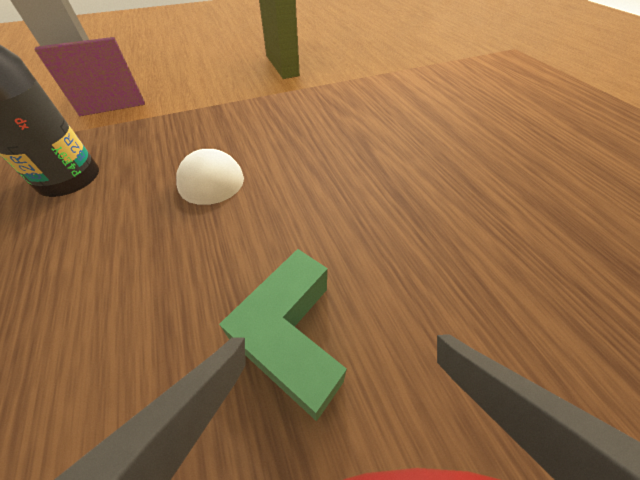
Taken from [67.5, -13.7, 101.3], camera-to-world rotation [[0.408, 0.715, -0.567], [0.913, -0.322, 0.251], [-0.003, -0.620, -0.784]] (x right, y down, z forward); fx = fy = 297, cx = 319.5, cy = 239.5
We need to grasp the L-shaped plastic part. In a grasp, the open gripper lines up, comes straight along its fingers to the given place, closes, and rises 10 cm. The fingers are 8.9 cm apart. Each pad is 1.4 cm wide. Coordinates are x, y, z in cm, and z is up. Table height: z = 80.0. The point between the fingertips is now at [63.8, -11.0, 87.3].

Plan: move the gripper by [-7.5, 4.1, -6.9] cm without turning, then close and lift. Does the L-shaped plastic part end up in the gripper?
No.
